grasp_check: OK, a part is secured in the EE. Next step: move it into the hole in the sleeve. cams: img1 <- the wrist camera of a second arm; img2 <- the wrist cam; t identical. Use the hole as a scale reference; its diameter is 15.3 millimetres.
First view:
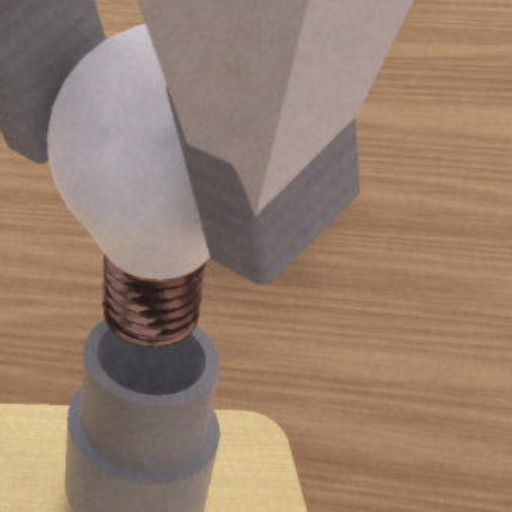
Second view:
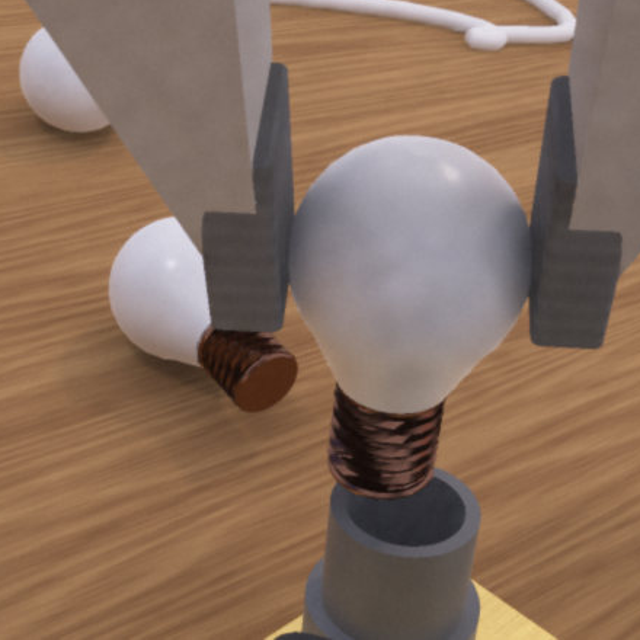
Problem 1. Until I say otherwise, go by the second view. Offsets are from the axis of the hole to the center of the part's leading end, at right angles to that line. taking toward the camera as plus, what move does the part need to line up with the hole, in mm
+3.2 mm

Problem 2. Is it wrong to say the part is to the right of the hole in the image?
Yes

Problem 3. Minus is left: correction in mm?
3.9 mm

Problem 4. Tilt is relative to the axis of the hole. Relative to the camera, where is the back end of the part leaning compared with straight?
Toward the camera

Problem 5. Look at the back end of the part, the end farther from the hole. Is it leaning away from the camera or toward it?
Toward it
